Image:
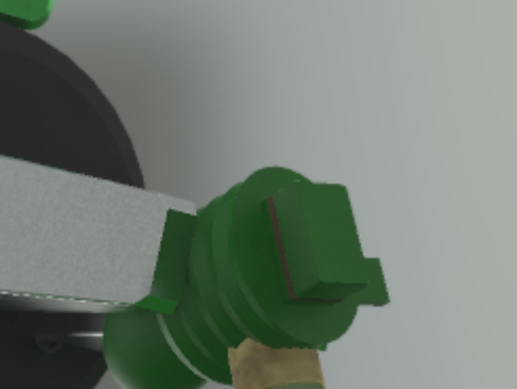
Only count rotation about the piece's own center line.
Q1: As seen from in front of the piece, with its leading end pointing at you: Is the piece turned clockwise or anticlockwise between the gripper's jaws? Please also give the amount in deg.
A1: Anticlockwise, 11 degrees
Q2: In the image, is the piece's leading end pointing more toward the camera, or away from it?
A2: Toward
